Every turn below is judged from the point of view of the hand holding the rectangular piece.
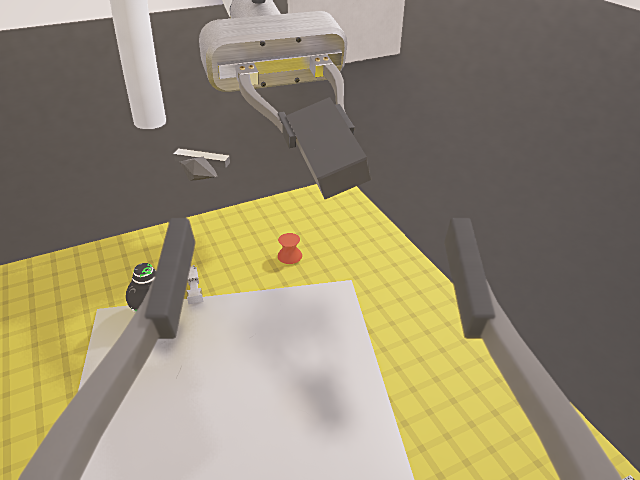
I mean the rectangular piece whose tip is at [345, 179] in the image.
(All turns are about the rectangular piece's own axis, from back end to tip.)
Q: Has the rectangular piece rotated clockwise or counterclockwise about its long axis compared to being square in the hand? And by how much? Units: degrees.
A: 18° clockwise

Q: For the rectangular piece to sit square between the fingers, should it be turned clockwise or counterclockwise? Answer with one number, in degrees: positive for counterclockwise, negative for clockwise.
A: 18
